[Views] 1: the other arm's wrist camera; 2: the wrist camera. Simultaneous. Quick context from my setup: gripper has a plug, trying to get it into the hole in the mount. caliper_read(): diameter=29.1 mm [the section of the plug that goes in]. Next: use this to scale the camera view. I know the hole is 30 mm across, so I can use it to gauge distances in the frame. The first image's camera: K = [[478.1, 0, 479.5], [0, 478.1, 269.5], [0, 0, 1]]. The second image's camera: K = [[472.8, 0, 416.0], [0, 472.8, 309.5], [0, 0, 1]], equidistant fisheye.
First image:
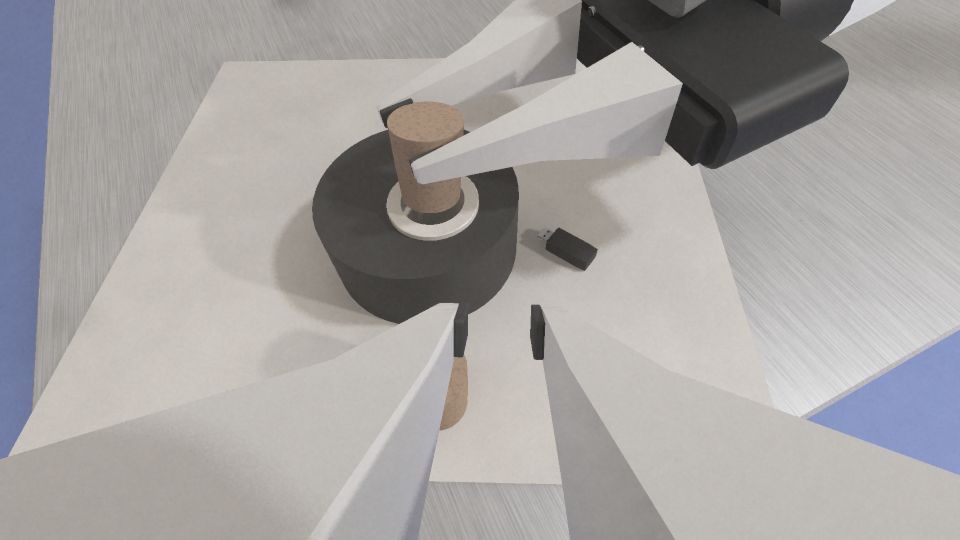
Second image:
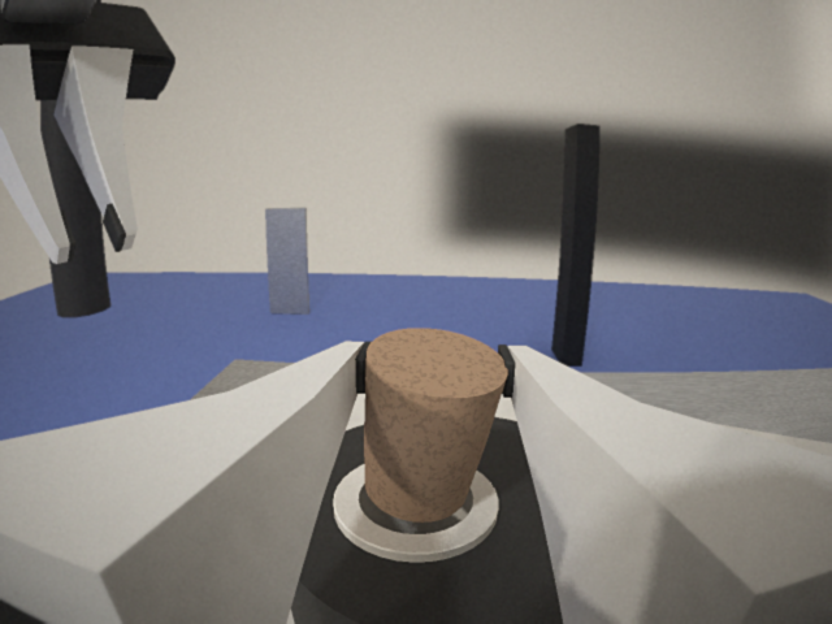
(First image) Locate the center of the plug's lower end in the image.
[431, 194]
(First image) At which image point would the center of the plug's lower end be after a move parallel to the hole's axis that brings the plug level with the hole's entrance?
[432, 200]
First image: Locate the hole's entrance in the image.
[432, 199]
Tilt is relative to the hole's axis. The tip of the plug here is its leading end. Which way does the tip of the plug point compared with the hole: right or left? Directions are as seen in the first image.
Left
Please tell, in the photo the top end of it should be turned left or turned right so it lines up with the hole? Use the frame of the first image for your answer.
left
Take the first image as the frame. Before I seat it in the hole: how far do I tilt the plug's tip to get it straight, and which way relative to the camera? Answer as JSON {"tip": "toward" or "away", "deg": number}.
{"tip": "away", "deg": 8.3}
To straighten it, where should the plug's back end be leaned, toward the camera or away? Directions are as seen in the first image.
It should be leaned toward the camera.
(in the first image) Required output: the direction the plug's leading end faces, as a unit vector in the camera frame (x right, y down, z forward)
[-0.02, 0.68, 0.74]
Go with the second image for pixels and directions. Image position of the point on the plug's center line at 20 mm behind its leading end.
[426, 423]
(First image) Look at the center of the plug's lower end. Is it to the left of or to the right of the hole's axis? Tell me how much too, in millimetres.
0 mm
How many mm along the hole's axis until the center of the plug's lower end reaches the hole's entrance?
4 mm
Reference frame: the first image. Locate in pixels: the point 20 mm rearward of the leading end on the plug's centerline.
[428, 157]
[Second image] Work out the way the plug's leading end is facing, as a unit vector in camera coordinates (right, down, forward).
[-0.12, 0.92, 0.38]
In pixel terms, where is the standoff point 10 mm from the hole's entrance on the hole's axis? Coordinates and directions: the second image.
[416, 465]
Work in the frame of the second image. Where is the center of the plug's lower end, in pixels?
[416, 484]
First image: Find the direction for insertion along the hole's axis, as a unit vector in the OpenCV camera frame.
[0.04, 0.55, 0.83]
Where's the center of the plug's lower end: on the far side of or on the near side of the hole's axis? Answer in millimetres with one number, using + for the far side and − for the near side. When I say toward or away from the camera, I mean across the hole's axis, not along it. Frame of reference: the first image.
0
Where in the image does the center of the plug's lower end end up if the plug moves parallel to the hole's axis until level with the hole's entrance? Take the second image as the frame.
[416, 496]
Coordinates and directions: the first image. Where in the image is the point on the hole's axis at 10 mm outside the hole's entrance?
[429, 184]
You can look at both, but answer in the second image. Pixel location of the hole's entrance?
[416, 496]
